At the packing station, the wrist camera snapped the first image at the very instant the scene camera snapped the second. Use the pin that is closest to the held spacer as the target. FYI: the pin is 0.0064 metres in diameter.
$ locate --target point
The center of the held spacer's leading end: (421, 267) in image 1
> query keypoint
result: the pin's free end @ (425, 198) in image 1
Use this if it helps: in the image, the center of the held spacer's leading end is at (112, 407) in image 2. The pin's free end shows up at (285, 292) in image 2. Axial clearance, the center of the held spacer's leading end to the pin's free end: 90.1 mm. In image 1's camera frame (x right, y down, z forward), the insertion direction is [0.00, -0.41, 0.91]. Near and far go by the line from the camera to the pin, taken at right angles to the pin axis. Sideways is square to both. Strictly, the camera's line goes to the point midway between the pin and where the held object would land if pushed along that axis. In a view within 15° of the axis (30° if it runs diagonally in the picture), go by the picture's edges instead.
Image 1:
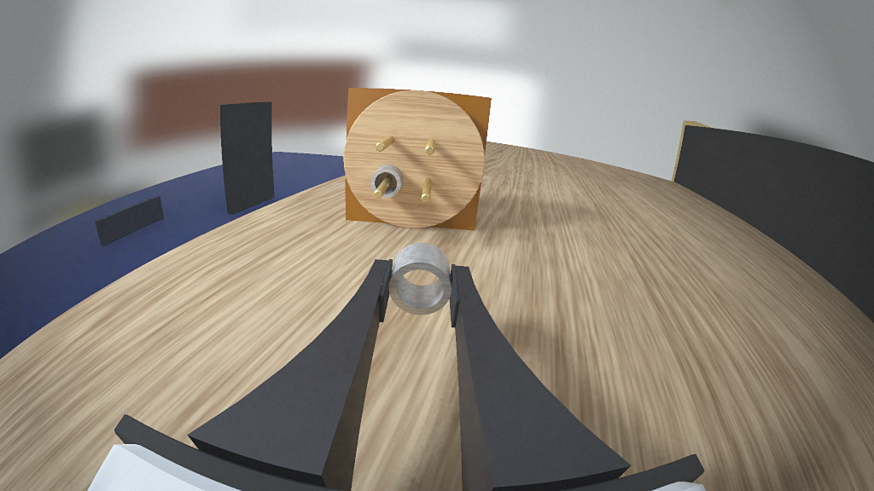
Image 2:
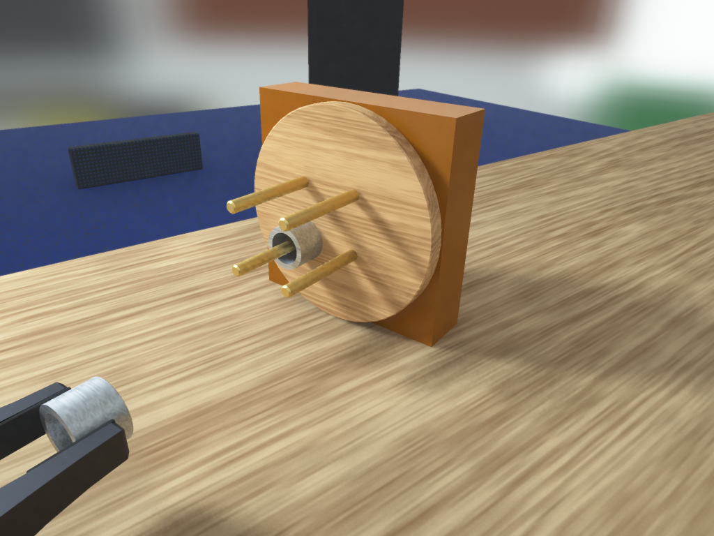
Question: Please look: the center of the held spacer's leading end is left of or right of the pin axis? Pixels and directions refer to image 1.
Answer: Right
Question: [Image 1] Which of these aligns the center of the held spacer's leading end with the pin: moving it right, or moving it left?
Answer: Left
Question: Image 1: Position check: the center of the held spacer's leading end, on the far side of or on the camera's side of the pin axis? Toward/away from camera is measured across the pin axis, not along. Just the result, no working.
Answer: Far side
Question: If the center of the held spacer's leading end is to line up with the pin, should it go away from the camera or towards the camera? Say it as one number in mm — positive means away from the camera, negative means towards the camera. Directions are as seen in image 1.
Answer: -6.0
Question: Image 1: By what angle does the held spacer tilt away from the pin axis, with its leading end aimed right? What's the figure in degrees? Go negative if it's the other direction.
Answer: -1
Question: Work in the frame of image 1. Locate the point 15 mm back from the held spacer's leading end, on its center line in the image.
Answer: (420, 285)
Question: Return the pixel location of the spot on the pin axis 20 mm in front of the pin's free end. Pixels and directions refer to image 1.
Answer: (424, 207)
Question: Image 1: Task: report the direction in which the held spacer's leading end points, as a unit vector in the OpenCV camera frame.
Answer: [-0.01, -0.42, 0.91]
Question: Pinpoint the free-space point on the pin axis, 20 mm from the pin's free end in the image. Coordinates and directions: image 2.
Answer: (253, 309)
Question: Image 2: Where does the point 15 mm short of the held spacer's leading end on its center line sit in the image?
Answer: (70, 432)
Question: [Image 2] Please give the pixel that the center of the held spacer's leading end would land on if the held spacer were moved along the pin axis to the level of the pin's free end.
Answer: (288, 304)
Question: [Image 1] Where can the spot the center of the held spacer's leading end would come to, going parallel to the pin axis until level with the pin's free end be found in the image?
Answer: (427, 206)
